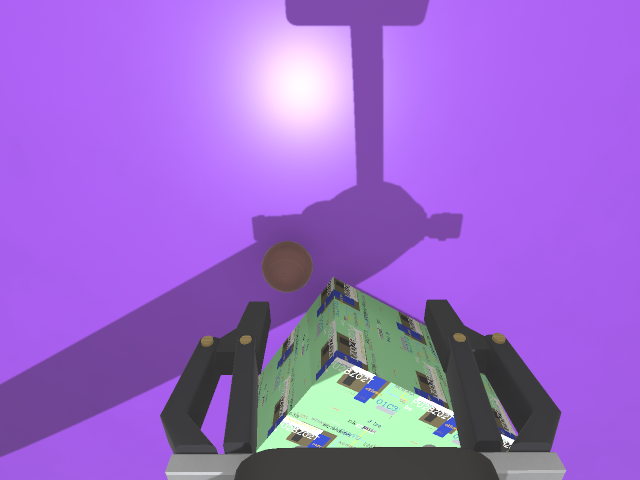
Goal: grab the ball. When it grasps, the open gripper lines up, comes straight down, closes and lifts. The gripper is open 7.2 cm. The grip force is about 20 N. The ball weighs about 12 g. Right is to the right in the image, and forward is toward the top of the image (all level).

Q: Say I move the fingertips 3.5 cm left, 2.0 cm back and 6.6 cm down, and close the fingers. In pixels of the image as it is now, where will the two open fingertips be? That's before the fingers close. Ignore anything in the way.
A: (230, 272) and (341, 270)

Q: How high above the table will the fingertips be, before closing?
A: 2.0 cm

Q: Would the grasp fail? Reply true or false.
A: false

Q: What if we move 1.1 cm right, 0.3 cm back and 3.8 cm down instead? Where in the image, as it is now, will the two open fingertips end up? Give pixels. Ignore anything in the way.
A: (297, 273) and (426, 271)

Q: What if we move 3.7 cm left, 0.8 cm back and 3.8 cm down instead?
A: (213, 280) and (340, 278)

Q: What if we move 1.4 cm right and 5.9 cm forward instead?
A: (295, 191) and (479, 189)

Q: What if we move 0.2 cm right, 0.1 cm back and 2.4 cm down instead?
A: (279, 285) and (416, 283)

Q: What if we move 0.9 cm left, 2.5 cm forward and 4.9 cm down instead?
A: (262, 220) and (392, 218)

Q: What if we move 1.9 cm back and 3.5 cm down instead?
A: (279, 300) and (405, 299)

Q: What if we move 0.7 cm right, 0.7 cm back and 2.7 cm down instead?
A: (290, 289) and (423, 288)

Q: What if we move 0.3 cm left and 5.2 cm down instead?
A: (275, 256) and (397, 254)
